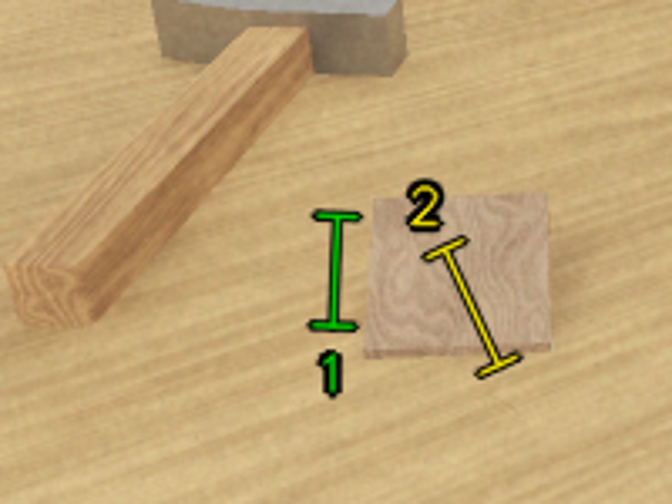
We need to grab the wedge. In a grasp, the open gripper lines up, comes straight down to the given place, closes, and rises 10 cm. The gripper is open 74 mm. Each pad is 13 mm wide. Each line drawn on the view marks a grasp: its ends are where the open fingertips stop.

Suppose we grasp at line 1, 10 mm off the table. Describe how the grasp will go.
The fingers miss it, and close on air.
